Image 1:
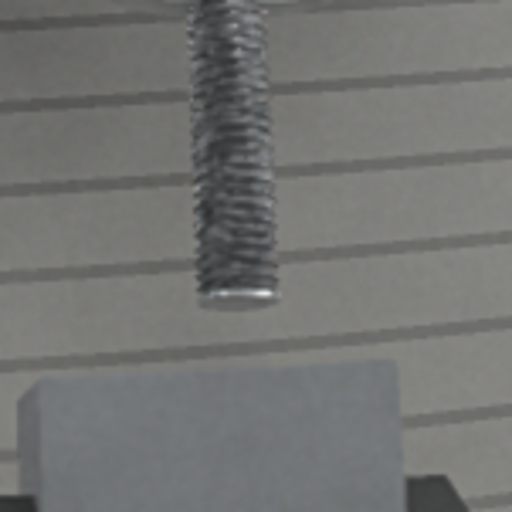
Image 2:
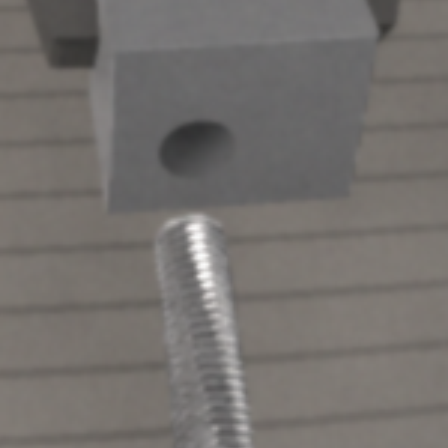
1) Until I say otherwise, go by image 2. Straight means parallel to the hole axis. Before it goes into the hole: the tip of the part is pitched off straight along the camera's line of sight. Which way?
Toward the lens

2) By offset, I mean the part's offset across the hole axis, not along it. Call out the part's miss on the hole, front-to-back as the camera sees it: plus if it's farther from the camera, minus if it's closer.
+5.2 mm

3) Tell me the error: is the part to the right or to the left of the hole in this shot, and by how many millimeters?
To the left, 2.7 millimeters

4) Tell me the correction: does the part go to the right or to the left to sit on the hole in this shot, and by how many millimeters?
To the right, 2.7 millimeters

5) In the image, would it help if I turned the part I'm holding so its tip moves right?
No
